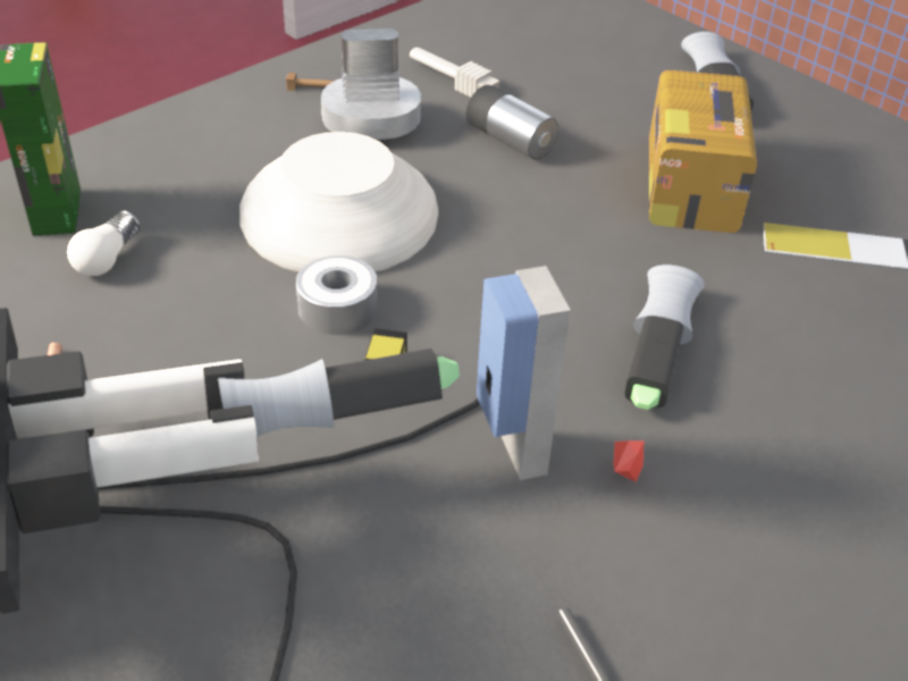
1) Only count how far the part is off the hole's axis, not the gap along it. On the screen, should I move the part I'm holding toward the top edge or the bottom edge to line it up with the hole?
bottom
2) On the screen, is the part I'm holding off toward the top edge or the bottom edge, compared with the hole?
top
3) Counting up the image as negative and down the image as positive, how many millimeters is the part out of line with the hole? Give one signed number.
-6.6 mm
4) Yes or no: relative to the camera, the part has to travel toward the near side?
Yes
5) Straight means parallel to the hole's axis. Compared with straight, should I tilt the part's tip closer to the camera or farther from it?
Farther from the camera.
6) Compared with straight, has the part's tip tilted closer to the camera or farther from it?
Closer to the camera.
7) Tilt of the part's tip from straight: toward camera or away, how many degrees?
Toward, 3°
